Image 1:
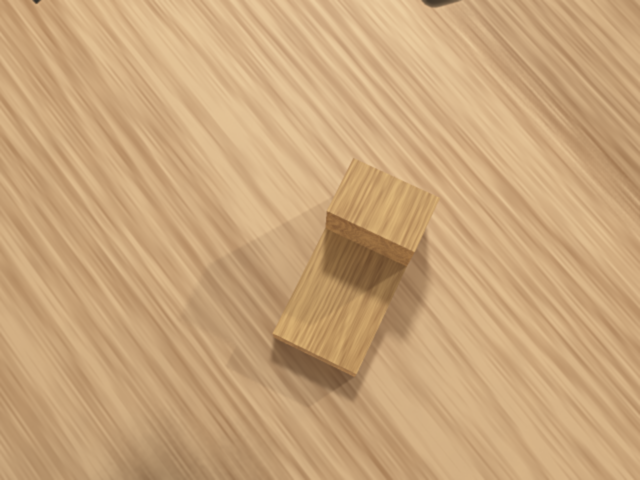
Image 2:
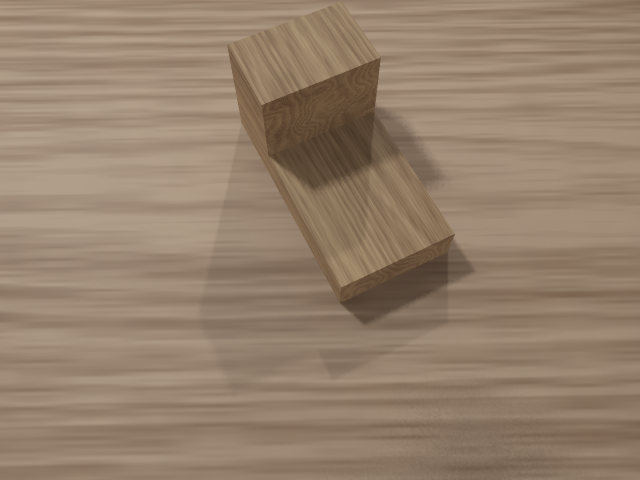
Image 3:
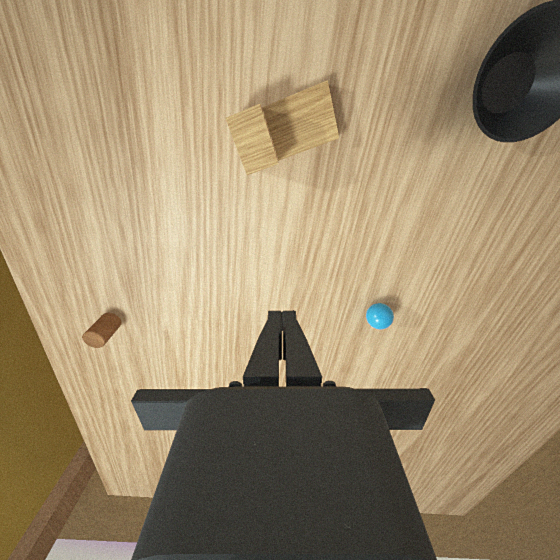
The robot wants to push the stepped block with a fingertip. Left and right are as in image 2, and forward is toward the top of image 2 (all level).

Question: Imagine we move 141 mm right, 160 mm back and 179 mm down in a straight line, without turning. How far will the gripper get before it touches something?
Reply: About 264 mm
